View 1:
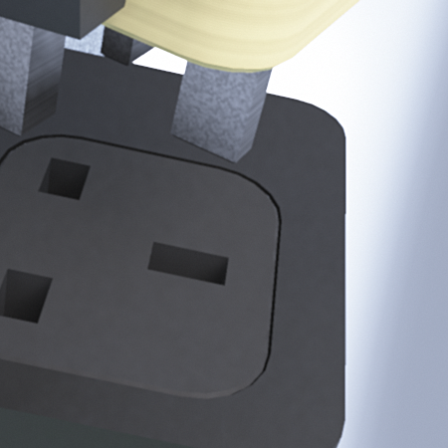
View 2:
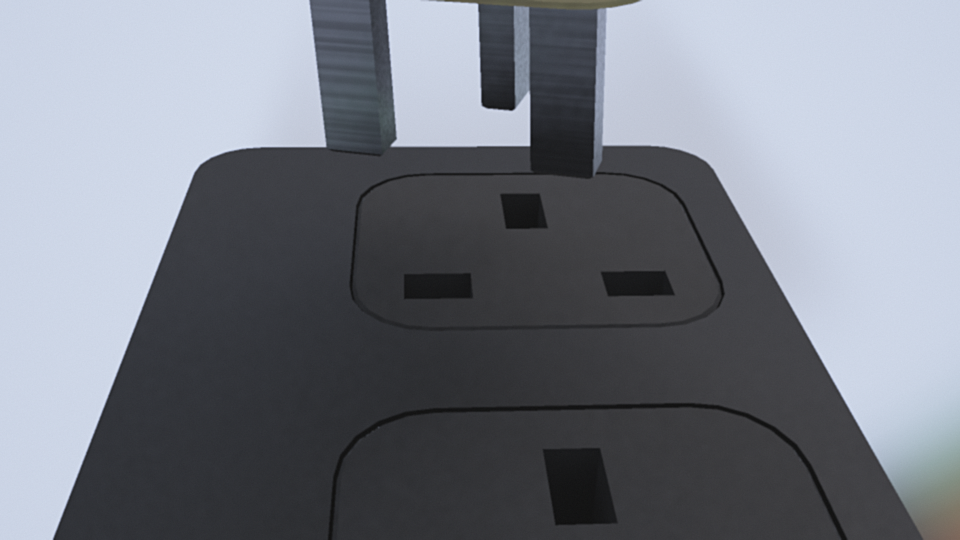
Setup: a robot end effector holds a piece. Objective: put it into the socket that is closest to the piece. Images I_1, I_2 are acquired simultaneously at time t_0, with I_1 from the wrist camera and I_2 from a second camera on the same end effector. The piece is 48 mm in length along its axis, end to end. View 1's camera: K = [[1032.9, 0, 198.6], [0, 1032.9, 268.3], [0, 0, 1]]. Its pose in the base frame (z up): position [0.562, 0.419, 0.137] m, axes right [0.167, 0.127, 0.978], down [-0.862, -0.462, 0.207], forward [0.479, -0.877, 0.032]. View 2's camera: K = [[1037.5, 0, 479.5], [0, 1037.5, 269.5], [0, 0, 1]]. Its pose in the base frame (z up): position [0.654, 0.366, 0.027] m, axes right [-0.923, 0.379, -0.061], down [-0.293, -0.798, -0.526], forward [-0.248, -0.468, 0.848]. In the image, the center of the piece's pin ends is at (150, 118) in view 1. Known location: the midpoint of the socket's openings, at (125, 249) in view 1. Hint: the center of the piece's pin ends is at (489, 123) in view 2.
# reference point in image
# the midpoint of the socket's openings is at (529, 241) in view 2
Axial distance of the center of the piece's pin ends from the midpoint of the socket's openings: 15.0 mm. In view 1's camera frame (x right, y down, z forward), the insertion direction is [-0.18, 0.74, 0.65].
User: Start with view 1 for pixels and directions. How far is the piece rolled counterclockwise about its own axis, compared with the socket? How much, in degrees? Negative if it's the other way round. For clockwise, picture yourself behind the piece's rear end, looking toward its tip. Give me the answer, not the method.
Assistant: -21

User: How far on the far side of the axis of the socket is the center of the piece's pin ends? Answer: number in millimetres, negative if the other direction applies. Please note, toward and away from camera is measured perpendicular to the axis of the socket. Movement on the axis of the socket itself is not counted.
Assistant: 5

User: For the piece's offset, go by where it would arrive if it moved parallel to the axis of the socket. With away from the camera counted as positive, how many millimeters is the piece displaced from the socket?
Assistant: 5 mm

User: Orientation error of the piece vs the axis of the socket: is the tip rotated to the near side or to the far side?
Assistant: Near side

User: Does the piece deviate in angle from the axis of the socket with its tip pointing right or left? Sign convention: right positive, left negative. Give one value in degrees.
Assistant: -1

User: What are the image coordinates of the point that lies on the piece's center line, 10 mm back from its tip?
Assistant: (167, 36)

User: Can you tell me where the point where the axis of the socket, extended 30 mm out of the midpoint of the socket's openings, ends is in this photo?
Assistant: (166, 17)

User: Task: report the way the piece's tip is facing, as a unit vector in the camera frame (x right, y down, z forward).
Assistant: [-0.20, 0.77, 0.61]

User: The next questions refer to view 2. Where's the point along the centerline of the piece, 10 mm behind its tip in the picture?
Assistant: (486, 34)

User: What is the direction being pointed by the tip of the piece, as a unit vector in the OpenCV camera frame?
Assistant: [0.03, 0.86, 0.51]

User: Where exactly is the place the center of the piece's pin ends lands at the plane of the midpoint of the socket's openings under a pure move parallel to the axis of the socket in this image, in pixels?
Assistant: (485, 241)

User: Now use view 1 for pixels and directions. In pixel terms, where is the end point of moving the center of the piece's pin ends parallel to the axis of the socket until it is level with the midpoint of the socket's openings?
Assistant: (132, 222)

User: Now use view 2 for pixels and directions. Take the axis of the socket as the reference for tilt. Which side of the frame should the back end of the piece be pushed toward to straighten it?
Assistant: Right

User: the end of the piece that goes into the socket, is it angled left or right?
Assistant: right

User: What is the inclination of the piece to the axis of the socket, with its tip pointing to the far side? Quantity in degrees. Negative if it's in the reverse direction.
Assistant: -1
